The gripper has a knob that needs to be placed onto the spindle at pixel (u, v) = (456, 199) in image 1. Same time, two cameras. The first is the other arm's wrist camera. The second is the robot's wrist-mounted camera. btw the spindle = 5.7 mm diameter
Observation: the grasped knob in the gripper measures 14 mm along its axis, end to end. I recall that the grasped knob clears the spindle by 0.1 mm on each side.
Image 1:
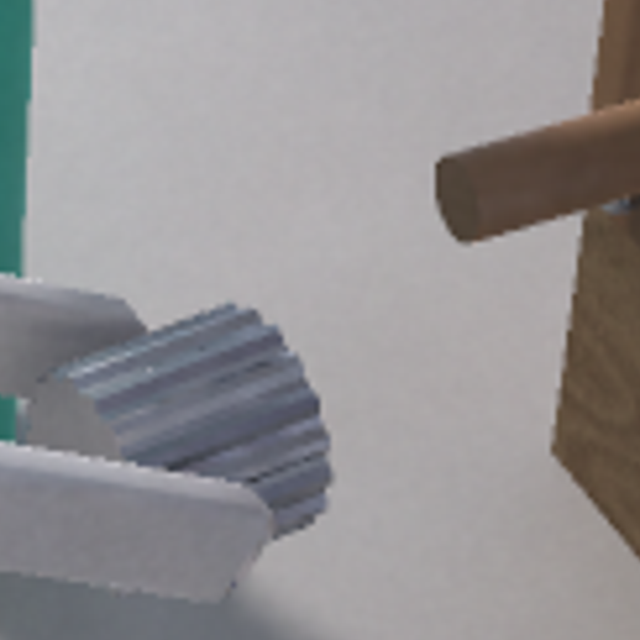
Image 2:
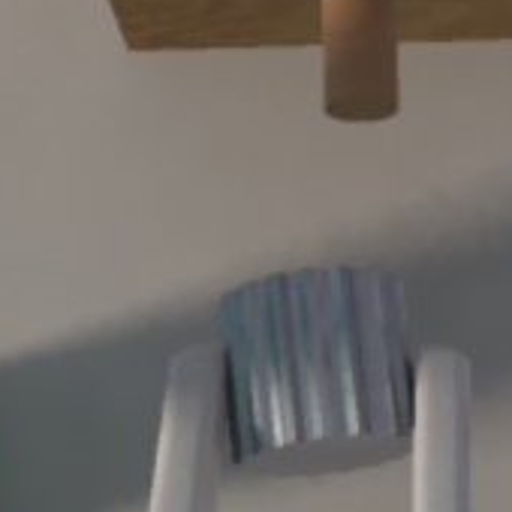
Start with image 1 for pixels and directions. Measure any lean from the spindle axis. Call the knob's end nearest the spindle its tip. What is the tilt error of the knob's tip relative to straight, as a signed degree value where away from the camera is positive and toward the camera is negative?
+4°

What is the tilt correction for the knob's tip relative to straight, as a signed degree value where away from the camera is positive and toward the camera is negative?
-4°

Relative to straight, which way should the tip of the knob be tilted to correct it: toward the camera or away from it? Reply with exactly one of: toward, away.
toward

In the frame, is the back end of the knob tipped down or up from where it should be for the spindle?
down

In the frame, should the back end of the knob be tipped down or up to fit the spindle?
up

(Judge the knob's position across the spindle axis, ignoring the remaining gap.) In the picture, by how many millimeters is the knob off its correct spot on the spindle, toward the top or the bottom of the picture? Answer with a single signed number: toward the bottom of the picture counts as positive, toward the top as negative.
+10 mm

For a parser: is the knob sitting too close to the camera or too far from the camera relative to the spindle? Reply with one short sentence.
It is too far from the camera.
